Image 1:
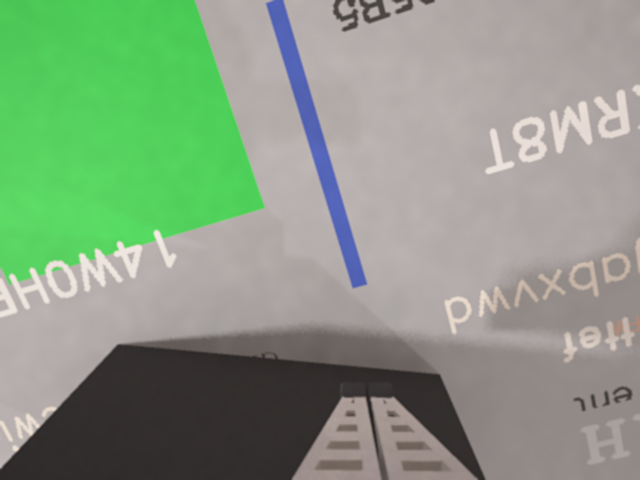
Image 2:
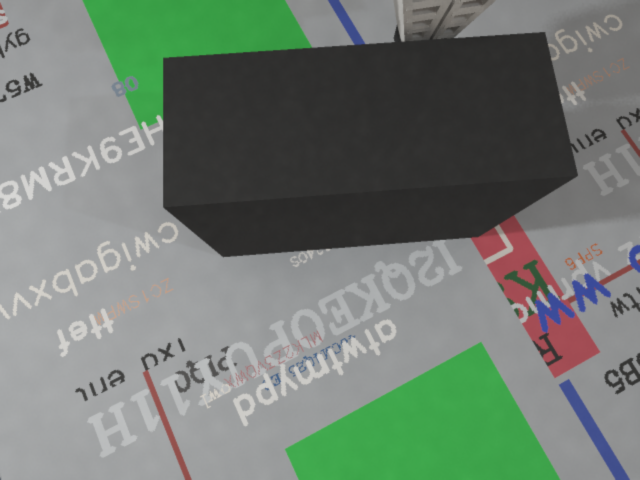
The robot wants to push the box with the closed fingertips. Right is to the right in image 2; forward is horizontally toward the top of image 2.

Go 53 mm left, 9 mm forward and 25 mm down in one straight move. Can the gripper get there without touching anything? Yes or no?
Yes
